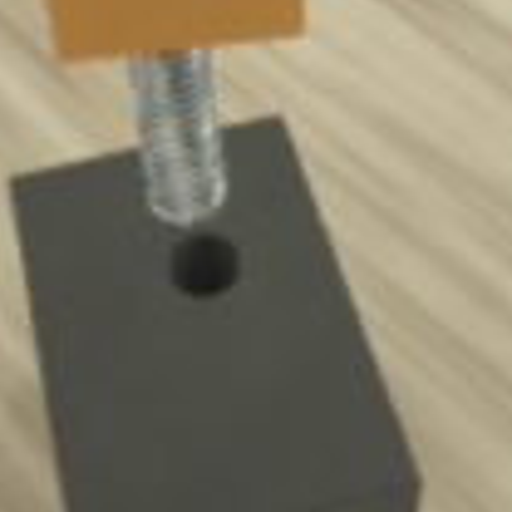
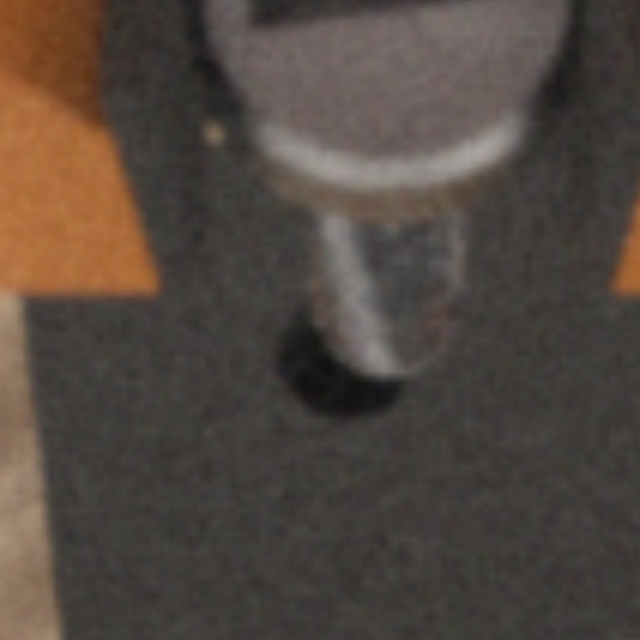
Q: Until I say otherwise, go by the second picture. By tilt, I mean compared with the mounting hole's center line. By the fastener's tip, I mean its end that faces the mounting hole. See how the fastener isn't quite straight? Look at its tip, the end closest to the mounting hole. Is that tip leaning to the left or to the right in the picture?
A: Right
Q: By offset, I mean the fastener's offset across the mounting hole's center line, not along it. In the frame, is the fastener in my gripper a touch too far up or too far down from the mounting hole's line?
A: down
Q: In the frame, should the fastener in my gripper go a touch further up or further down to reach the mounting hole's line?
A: up
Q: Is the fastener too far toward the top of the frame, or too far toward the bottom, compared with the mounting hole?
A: Too far toward the bottom
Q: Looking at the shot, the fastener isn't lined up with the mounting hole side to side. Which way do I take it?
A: Left
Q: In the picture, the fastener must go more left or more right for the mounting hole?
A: More left
